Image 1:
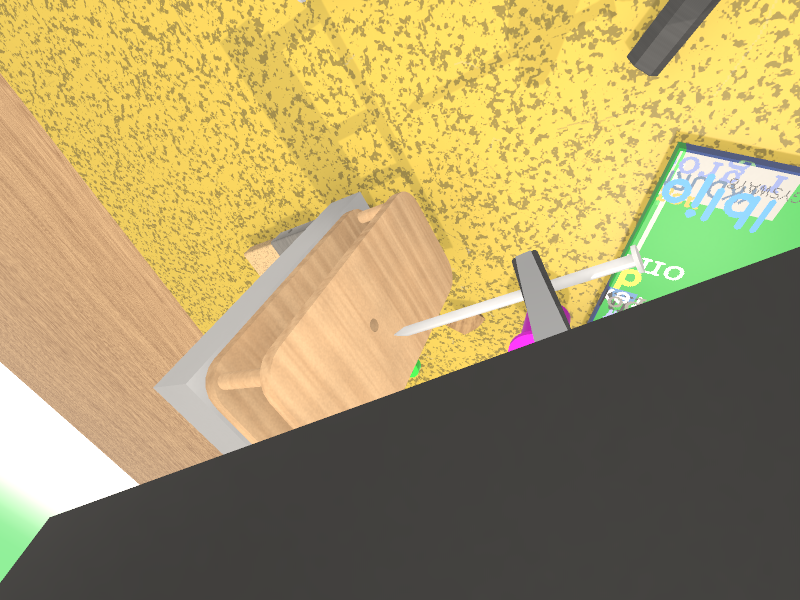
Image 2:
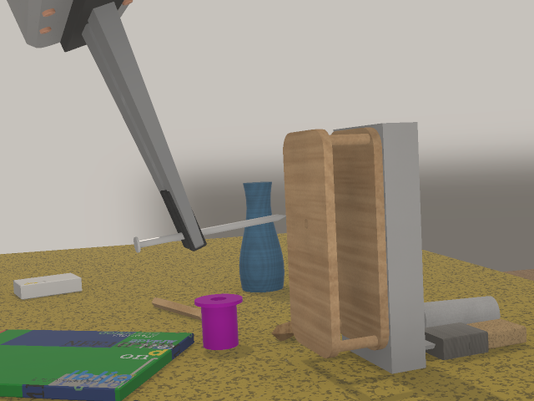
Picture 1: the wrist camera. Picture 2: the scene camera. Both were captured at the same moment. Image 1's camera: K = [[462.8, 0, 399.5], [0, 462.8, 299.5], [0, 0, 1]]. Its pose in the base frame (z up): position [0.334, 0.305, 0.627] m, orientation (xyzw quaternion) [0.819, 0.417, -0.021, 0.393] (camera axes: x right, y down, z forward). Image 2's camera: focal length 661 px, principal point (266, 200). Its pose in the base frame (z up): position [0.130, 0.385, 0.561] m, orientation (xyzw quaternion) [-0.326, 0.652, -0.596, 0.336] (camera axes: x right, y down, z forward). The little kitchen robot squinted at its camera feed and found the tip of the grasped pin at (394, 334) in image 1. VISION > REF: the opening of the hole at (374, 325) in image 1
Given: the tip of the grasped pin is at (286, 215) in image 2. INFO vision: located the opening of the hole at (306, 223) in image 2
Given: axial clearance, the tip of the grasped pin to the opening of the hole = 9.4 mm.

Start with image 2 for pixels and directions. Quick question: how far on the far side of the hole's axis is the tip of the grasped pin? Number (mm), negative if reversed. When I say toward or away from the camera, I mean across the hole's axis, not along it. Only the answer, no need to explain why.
1
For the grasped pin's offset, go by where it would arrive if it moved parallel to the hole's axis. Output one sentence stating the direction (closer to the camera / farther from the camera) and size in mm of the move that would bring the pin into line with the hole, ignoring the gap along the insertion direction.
Move it 1 mm closer to the camera.
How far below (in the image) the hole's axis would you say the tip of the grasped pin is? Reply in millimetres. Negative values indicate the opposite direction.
-5
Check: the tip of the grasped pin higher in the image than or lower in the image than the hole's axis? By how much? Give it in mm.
5 mm higher
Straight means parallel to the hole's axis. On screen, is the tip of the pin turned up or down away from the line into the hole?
up
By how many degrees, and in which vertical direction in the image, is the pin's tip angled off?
6° up
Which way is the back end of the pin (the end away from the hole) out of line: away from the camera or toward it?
Toward it
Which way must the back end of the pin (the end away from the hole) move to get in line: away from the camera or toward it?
Away from the camera
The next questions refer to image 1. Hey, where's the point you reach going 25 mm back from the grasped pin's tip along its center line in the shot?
(462, 313)
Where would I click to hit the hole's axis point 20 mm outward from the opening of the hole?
(423, 316)
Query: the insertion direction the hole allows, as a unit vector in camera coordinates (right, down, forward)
[-0.80, 0.17, 0.57]
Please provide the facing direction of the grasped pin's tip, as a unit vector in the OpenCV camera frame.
[-0.79, 0.29, 0.54]
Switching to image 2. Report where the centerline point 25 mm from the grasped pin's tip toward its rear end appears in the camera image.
(238, 225)
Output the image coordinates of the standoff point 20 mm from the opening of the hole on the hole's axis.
(267, 227)
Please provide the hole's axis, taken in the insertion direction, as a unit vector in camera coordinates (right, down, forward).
[0.94, -0.07, 0.35]
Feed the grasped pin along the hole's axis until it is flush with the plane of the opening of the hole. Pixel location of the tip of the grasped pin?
(304, 214)
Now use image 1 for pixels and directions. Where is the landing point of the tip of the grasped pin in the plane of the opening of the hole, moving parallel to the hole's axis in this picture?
(371, 338)
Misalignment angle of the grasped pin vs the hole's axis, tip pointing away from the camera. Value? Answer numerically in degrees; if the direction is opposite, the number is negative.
-1
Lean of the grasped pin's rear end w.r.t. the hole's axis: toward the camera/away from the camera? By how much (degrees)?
1 degree away
